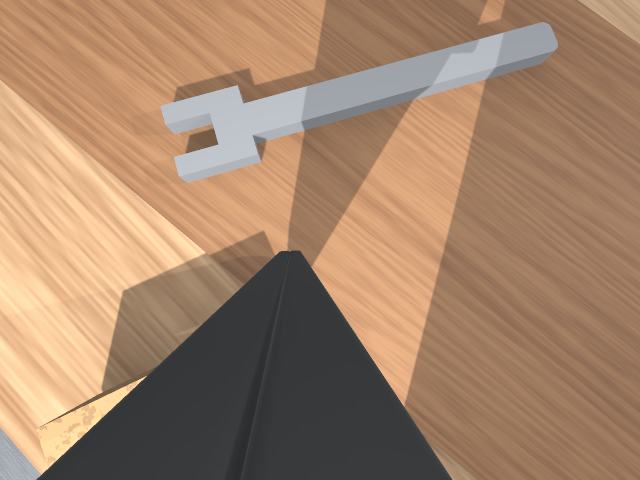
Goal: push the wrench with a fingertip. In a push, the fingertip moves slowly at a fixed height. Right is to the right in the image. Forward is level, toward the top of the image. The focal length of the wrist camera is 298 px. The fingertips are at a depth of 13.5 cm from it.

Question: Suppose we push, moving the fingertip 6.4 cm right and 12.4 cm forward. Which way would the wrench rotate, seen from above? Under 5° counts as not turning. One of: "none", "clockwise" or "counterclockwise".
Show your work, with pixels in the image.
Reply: The push goes from (291, 268) to (420, 23).
In the image, it goes mostly up.
The center of mass is at (349, 96).
The push's line passes right of the center of mass.
Pushing up, right of the center of mass, turns it counterclockwise.
Answer: counterclockwise
